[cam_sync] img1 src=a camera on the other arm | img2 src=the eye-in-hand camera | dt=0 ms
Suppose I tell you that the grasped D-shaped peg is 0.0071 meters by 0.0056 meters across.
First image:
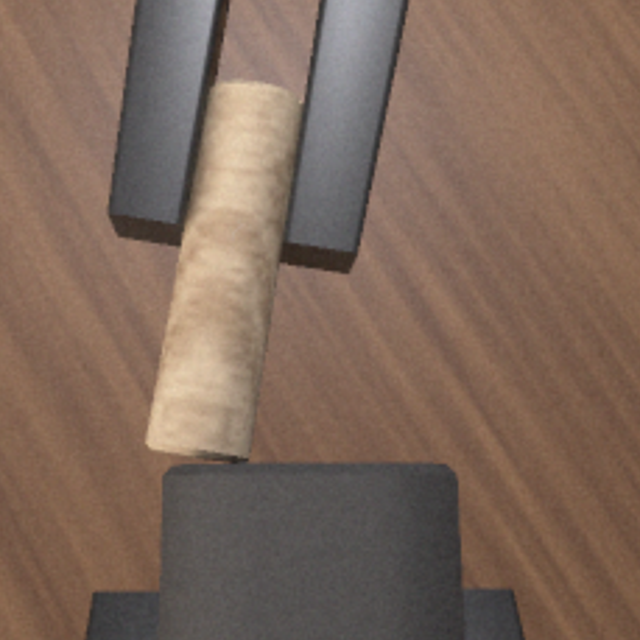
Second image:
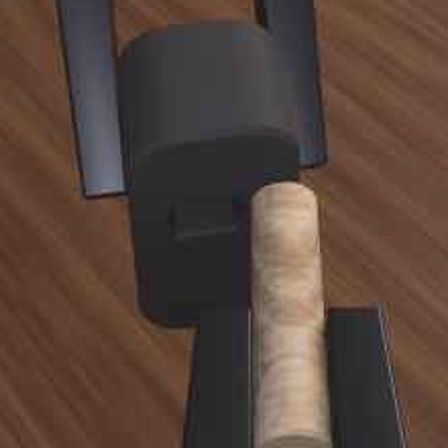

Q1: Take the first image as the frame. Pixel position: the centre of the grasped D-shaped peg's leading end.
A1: (196, 457)
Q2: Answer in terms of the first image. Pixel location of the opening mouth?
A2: (321, 467)
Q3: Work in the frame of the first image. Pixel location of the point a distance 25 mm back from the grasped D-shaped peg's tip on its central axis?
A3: (256, 99)
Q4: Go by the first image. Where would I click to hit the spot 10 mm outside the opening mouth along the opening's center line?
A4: (319, 317)
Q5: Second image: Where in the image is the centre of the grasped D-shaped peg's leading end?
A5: (283, 199)
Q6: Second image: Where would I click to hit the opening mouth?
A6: (205, 218)
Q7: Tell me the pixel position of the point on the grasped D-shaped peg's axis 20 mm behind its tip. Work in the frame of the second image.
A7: (290, 388)
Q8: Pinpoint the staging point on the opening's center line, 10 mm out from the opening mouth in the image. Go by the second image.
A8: (218, 305)
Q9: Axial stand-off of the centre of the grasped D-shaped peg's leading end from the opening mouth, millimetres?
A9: 0.6 mm
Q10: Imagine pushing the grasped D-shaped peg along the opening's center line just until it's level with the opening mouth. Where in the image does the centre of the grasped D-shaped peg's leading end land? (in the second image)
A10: (282, 194)
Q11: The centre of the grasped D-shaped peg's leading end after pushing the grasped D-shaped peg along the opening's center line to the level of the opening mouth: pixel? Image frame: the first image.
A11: (196, 467)
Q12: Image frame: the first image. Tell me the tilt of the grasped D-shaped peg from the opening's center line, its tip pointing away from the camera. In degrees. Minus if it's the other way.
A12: -0.3
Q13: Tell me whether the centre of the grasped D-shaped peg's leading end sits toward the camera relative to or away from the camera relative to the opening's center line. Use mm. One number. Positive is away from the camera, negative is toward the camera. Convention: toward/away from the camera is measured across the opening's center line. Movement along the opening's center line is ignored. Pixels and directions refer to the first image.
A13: -2.4
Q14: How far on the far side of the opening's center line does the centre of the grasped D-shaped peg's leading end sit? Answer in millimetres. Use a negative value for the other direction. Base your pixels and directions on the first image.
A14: -2.4
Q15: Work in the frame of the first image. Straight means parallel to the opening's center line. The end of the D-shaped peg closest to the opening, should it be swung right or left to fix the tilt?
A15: It should be swung right.
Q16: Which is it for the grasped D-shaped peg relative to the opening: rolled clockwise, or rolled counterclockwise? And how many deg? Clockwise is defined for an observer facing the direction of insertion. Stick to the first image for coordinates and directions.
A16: Clockwise, 8.0 degrees
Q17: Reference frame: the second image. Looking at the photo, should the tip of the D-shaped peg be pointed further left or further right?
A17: It should be pointed further left.
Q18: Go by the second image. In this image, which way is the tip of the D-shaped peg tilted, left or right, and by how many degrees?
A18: Right, 9.0 degrees
